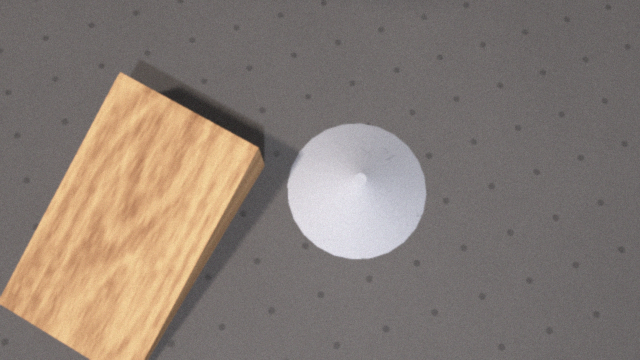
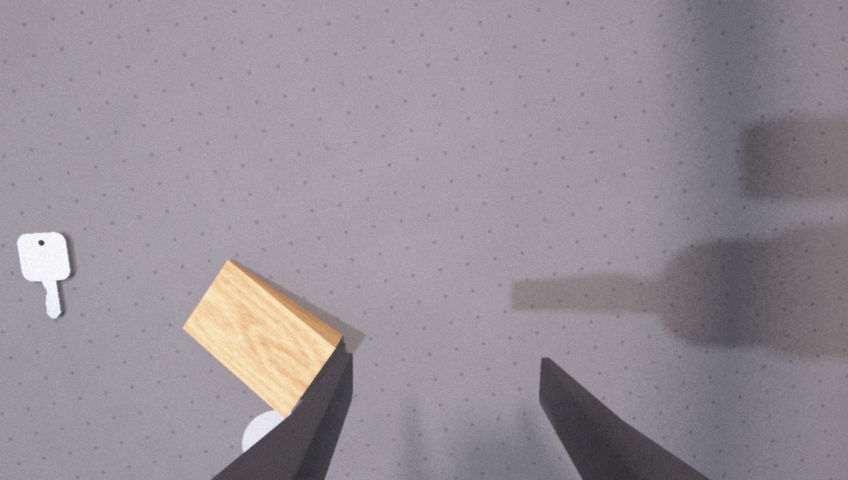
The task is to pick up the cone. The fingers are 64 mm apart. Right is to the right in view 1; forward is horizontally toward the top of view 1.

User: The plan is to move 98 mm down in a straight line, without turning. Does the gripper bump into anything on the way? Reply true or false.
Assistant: false
